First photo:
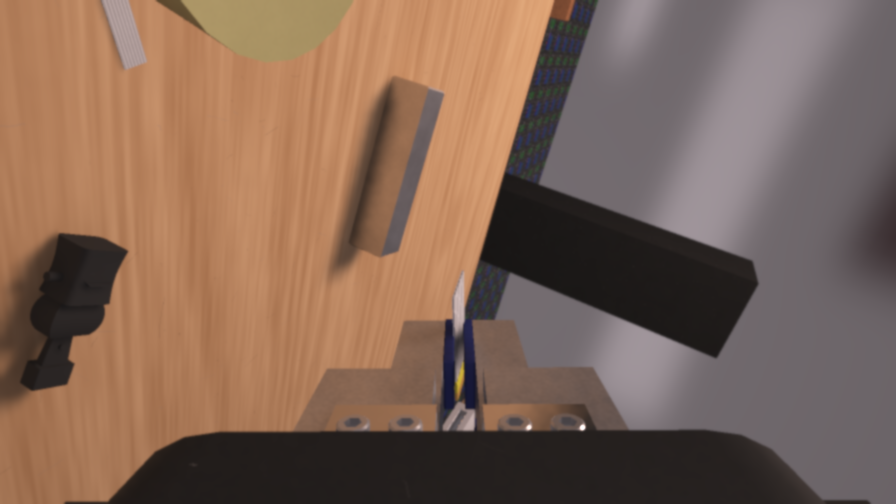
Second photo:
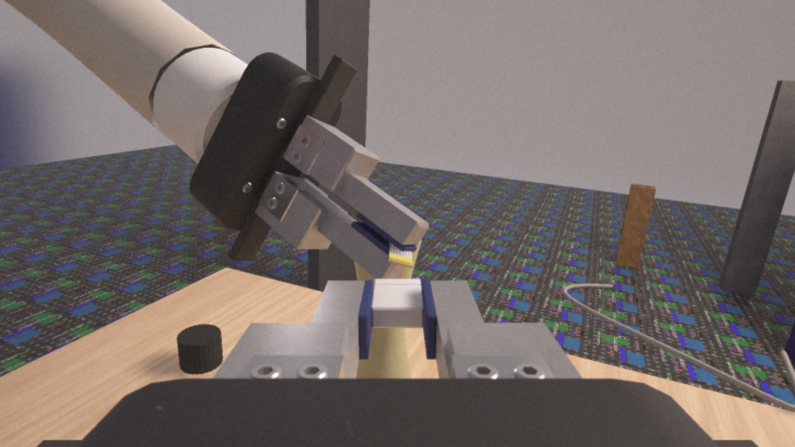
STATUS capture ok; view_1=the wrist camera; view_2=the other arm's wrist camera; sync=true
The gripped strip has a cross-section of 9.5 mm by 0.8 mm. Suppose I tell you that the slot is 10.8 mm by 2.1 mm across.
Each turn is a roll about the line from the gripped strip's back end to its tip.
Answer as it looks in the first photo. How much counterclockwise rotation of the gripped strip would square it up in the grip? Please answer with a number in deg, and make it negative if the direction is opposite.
15
